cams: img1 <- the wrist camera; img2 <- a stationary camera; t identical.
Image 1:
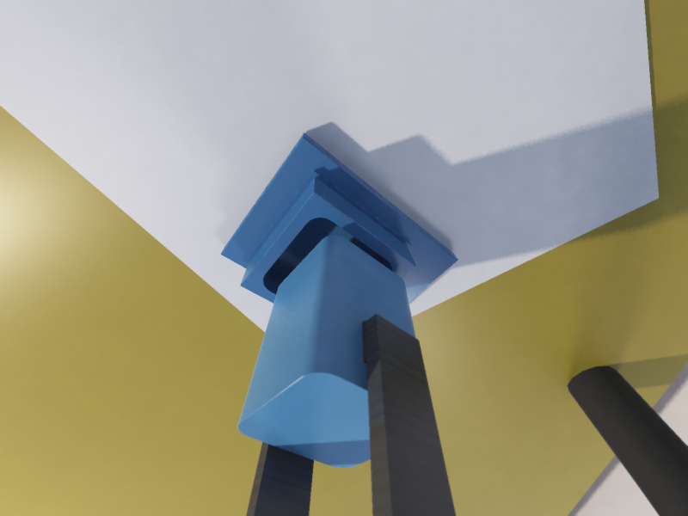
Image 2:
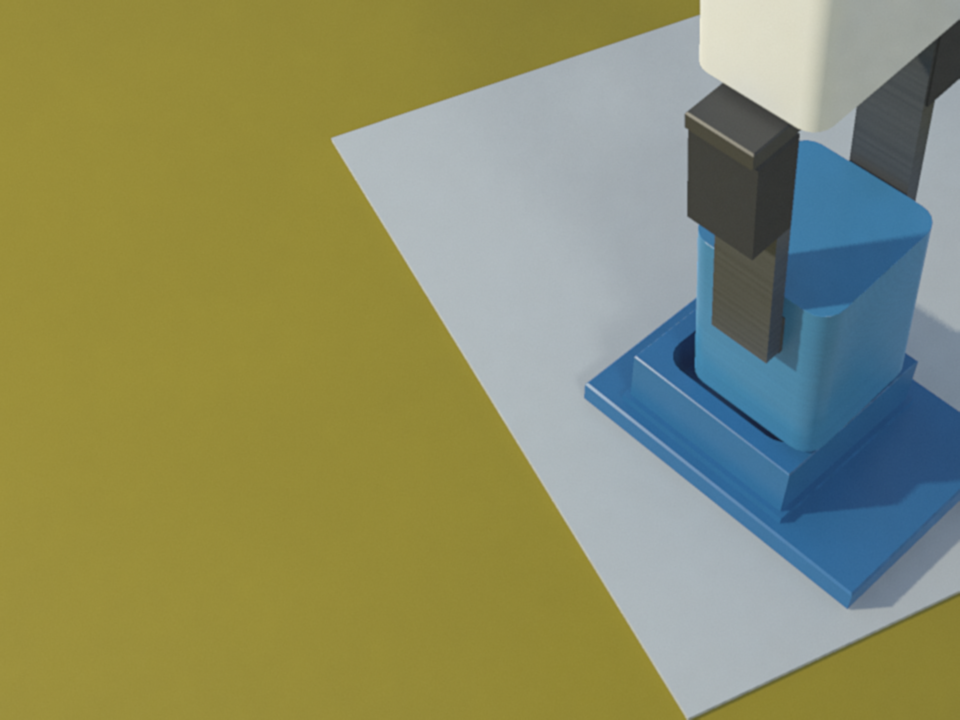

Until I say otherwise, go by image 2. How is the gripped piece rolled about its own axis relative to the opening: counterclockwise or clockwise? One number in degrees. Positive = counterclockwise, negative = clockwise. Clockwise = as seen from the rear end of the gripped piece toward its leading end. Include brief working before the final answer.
Across its leading end, its midline runs from (737, 322) to (861, 409)
Matched to the opening, that would run from (737, 322) to (861, 409)
So it's rolled about 0°
Final answer: 0
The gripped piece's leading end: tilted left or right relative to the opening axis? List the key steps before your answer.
Leading end at (798, 364)
50 mm back along its center line: (808, 272)
If it were straight, that would be at (821, 264)
The difference has a component of 11.2 px left
At about 3.28 px/mm, that's 11.2 / 3.28 = 3.4 mm
Its rear end leans asin(3.4 / 50) = 4° that way, so its leading end points right
Final answer: Right
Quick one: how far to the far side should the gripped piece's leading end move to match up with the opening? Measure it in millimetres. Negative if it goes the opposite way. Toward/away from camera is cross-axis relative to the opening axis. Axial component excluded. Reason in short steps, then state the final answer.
Image 2: leading end at (798, 364), opening at (776, 358)
Image 1: leading end at (340, 288), opening at (327, 276)
Let g be the gap along the axis, d the offset away from image 2's camera, and s the offset to the right in image 2
s ≈ 7.6 mm
In image 2 it looks -0.5 mm out along the axis: 0.64 g + 0.77 d - 0.01 s = -0.5
In image 1 it looks 6.6 mm out along the axis: 0.59 g - 0.8 d + 0.12 s = 6.6
Solving: g = 4.2 mm, d = -4.0 mm
Final answer: 4.0
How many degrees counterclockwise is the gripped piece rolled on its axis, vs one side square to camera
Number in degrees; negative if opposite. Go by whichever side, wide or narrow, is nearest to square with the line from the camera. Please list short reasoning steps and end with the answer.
Across its leading end, its midline runs from (737, 322) to (861, 409)
Square to the camera, that would run from (718, 356) to (879, 373)
So it's rolled about 35° clockwise
Final answer: -35
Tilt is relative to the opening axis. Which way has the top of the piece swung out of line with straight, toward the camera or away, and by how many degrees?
Toward the camera, 5°
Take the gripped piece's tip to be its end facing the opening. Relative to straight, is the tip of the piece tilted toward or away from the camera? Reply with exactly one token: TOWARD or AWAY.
AWAY
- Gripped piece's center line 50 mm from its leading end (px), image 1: (336, 370)
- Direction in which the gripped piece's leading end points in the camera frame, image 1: [0.04, -0.60, 0.80]
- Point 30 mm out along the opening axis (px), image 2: (788, 300)
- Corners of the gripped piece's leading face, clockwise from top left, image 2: (685, 368), (788, 276), (912, 360), (808, 460)
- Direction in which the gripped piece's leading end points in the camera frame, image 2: [0.10, 0.58, 0.81]
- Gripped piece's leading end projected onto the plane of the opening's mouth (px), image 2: (796, 372)
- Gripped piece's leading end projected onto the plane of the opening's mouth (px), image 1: (340, 283)
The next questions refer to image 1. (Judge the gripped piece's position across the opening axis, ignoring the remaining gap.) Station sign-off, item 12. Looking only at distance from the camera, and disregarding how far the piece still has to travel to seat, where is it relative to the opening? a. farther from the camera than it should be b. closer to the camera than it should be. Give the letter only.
a
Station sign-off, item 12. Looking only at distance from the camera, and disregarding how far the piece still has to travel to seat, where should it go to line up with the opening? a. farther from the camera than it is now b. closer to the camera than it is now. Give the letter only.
b
